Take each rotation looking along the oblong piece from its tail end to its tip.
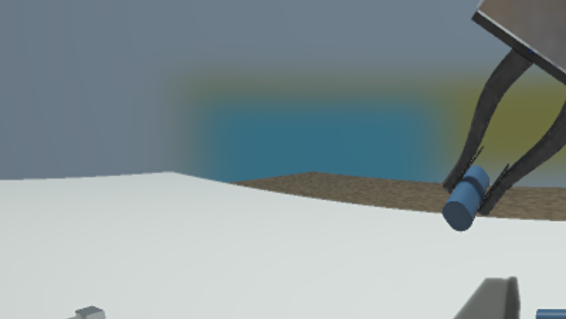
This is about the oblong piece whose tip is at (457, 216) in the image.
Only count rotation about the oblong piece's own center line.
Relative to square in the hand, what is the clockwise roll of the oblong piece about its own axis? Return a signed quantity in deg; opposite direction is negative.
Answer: -19
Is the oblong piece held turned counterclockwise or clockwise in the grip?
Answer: Counterclockwise
